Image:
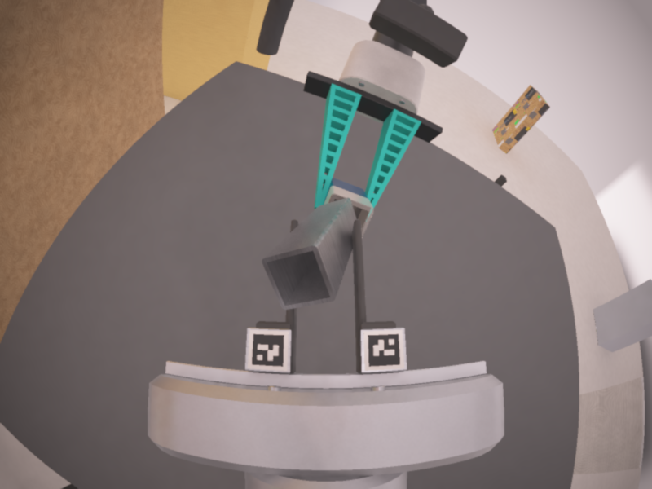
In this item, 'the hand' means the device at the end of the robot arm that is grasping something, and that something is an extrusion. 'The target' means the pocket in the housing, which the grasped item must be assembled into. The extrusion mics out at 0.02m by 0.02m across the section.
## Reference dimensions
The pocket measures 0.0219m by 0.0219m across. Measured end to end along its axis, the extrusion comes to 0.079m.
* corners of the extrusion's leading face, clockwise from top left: x=316, y=206, x=349, y=196, x=360, y=229, x=327, y=238
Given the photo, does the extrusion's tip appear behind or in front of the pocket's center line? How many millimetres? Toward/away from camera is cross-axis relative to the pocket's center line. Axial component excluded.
in front, 4 mm
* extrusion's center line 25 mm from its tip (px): x=330, y=230
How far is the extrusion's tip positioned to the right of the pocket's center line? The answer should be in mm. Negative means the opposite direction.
-4
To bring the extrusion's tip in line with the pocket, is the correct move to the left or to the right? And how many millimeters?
right, 4 mm
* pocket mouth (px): x=345, y=221
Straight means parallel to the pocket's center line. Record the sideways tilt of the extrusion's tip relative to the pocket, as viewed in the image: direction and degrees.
Right, 11°
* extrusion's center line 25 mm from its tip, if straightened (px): x=340, y=234
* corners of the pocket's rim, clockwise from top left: x=334, y=198, x=369, y=211, x=355, y=243, x=321, y=231
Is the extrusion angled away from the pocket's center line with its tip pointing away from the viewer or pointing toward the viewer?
away
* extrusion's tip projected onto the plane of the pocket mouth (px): x=338, y=215
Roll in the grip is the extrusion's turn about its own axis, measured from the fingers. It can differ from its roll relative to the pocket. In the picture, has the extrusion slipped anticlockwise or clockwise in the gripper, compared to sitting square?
anticlockwise
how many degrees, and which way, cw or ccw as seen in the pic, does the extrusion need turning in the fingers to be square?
19° cw
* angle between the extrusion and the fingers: 45 deg
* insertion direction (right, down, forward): [0.00, -0.42, 0.91]
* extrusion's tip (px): x=338, y=218
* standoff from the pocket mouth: 4 mm
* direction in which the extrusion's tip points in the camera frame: [0.21, -0.34, 0.92]
